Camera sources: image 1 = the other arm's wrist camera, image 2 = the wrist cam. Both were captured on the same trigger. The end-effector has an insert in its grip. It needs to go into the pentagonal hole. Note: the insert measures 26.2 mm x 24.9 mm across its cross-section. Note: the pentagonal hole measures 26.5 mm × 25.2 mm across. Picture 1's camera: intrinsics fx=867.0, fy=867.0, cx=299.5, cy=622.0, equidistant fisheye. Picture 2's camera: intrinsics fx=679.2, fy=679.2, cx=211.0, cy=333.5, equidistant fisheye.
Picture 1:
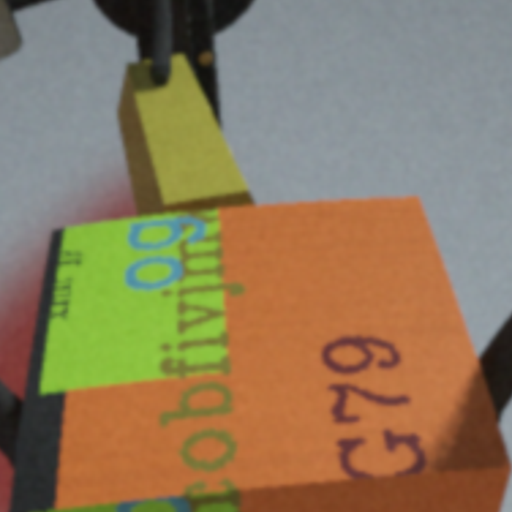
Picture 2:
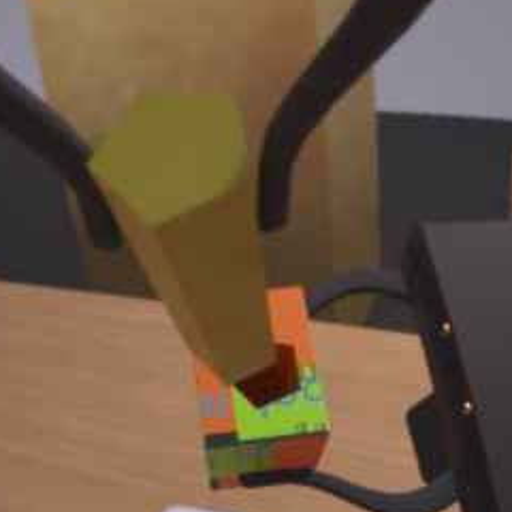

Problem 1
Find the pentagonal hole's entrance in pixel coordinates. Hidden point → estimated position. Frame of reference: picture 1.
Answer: (224, 296)
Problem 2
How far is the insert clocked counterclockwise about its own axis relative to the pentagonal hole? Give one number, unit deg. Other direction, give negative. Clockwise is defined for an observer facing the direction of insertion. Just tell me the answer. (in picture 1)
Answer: 0
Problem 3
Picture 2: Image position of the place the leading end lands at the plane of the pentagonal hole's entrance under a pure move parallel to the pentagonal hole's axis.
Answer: (235, 380)
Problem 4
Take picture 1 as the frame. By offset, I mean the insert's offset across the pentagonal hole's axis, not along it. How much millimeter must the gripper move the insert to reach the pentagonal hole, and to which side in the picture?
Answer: 2 mm to the right
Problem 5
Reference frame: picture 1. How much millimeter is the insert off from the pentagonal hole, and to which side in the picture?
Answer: 2 mm to the left
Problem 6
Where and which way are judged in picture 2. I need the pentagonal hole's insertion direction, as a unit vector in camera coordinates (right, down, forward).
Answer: [0.04, 0.45, 0.89]
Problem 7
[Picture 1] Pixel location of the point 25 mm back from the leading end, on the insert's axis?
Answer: (194, 195)
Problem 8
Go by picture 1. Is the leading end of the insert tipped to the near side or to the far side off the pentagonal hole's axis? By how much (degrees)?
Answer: 6 deg to the near side
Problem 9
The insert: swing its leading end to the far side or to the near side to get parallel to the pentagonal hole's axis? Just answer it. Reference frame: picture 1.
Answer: far side
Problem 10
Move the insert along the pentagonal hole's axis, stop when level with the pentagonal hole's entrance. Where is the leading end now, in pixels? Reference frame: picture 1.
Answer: (217, 342)
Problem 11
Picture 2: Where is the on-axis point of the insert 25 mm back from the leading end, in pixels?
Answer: (225, 313)
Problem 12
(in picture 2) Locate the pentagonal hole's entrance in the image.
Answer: (264, 371)
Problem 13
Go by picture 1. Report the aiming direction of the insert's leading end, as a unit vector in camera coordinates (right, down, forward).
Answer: [0.23, 0.78, -0.57]
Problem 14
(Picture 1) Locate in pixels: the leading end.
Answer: (212, 246)
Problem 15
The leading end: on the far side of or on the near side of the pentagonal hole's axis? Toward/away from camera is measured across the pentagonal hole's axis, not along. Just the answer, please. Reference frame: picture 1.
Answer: far side
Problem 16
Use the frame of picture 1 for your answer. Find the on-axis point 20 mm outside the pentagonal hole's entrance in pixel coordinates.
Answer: (220, 230)
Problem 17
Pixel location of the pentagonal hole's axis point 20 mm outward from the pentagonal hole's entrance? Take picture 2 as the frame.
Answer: (266, 345)
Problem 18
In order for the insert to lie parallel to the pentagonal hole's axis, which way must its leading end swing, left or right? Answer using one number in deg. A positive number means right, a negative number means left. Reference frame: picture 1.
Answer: -8
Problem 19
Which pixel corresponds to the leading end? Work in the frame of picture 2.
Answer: (234, 341)
